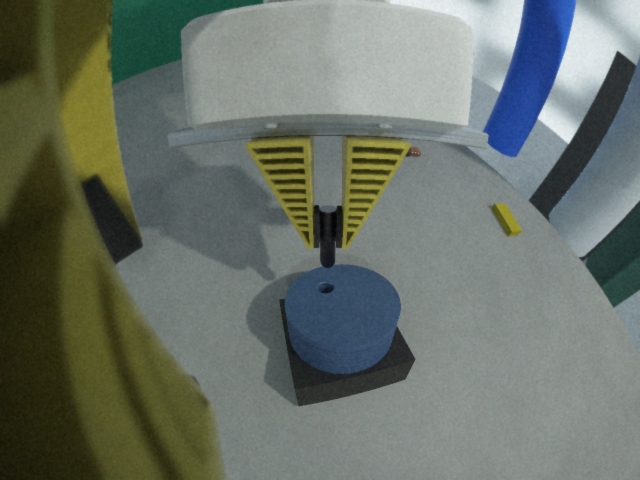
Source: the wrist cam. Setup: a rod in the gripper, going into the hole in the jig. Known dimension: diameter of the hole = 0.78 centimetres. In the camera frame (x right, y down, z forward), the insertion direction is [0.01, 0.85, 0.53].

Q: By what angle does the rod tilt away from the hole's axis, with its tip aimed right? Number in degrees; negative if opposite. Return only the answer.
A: 0
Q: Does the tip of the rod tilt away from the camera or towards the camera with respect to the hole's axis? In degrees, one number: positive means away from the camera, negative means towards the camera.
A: 0
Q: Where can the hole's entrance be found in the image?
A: x=325, y=287
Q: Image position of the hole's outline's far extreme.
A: x=325, y=282
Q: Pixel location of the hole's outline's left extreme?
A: x=317, y=287
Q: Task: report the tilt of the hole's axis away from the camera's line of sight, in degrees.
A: 48 degrees
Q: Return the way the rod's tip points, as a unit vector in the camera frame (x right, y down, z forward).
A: [0.01, 0.85, 0.53]
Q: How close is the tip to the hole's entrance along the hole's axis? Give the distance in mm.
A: 13.8 mm
